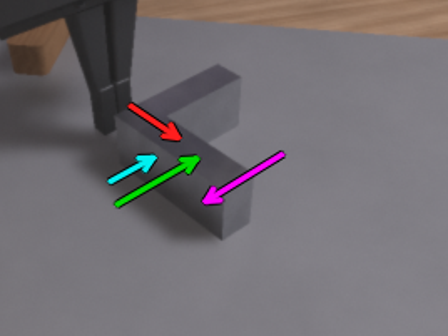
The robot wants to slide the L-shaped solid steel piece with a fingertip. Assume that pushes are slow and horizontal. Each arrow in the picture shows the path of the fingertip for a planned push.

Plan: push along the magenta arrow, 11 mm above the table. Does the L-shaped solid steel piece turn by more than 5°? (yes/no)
yes
